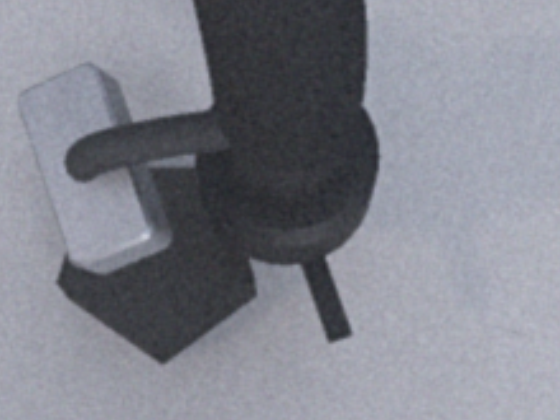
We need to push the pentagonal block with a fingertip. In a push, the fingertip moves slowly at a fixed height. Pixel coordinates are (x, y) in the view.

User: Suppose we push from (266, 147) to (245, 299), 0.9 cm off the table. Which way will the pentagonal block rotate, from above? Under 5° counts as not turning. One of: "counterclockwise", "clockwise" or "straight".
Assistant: clockwise

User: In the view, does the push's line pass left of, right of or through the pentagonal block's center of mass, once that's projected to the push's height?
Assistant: Right of it
